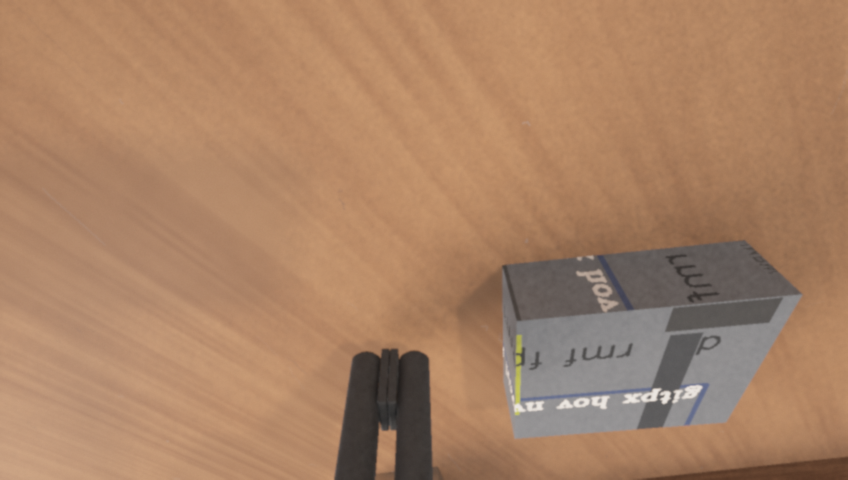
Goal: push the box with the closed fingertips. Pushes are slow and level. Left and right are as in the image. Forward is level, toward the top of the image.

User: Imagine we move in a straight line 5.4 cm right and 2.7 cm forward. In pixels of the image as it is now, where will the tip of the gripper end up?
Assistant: [587, 298]

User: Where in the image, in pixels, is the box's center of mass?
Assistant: [619, 347]

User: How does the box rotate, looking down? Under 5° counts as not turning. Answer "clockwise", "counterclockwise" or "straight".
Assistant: clockwise
